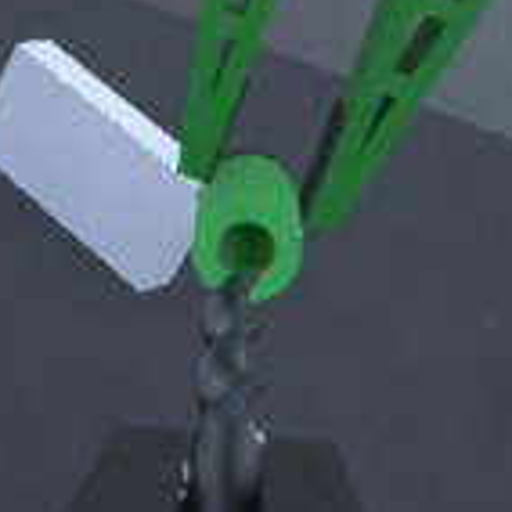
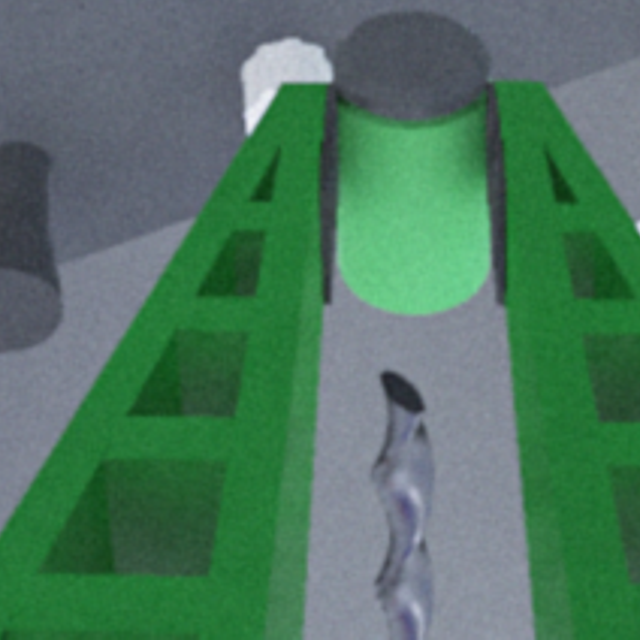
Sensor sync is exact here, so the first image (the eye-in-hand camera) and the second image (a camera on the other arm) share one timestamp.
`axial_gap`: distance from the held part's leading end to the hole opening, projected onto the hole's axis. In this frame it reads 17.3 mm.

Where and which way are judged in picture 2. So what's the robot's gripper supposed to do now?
Shift the held part 1 mm right and 1 mm away from the camera. Then slide it straight in.
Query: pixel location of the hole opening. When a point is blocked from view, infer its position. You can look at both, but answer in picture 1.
(246, 249)
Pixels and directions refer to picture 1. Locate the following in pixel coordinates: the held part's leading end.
(236, 285)
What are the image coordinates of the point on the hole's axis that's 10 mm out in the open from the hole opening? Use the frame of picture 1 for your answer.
(245, 274)
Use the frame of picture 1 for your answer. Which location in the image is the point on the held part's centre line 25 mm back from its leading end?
(231, 363)
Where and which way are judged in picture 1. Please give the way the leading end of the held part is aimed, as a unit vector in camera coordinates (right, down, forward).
[0.09, -0.23, 0.97]
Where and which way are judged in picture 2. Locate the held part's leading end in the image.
(402, 392)
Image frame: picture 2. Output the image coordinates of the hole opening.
(413, 258)
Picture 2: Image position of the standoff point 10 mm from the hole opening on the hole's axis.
(414, 333)
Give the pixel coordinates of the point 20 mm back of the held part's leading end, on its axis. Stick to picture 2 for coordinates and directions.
(402, 527)
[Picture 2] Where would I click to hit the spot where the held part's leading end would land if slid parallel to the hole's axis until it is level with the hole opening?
(399, 263)
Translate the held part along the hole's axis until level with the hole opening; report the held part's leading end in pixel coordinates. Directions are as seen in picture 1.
(238, 240)
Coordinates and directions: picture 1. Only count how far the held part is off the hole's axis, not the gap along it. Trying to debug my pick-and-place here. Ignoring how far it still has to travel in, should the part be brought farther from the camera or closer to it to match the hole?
Farther
